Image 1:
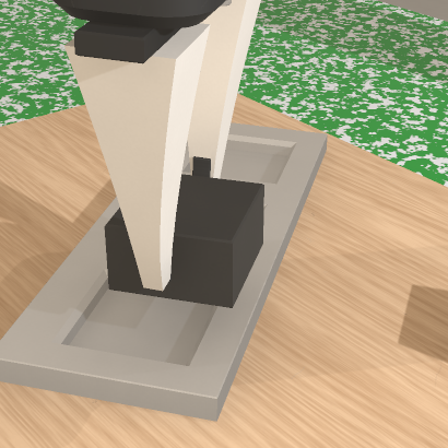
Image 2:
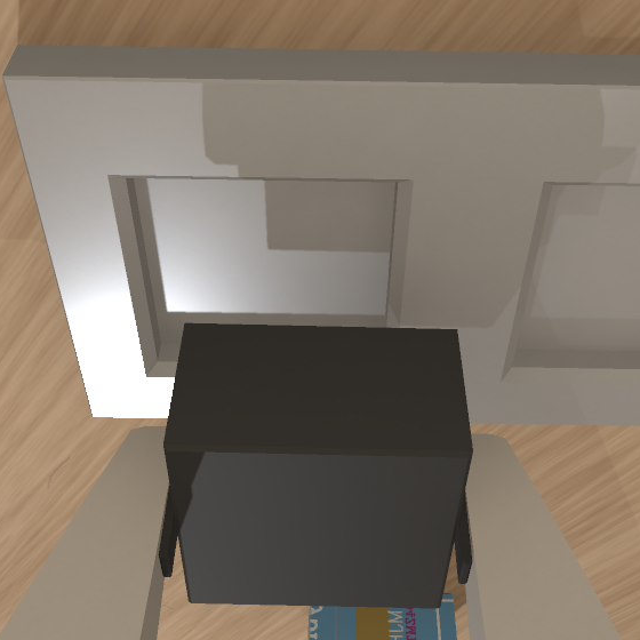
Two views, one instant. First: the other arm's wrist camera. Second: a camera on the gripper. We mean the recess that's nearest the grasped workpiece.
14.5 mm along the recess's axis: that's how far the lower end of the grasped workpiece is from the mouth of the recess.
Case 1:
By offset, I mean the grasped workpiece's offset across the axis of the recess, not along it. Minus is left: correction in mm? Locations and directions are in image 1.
-15.0 mm
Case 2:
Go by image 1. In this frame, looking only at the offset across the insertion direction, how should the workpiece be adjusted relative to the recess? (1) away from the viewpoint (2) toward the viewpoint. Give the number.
2
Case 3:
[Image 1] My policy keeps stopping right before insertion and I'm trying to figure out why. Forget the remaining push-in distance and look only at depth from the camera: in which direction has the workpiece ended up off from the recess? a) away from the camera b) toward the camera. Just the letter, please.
a
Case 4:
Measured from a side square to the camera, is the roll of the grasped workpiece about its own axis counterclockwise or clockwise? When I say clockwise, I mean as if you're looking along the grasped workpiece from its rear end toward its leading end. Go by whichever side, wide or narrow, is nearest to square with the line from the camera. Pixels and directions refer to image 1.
Clockwise
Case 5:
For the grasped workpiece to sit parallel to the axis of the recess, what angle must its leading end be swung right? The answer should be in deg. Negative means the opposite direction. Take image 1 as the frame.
-1
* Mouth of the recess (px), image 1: (143, 313)
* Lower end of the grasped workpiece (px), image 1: (189, 267)
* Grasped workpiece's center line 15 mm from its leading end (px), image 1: (188, 225)
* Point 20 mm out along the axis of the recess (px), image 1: (141, 260)
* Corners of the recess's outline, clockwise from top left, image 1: (107, 272), (219, 290), (184, 361), (59, 339)
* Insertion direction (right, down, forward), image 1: [-0.02, 0.89, 0.46]
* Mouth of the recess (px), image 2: (265, 288)
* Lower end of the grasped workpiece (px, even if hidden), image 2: (319, 411)
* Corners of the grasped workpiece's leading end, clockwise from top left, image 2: (189, 323), (452, 329), (427, 485), (207, 480)
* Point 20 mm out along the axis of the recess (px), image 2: (257, 383)
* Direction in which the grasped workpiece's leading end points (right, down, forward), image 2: [0.01, -0.69, 0.73]
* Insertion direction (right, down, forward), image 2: [0.01, -0.70, 0.72]
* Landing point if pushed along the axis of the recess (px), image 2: (320, 344)
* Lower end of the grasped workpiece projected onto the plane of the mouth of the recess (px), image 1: (189, 304)
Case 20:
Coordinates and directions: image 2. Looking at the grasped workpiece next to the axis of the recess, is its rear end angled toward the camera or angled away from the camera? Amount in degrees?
Toward, 1°
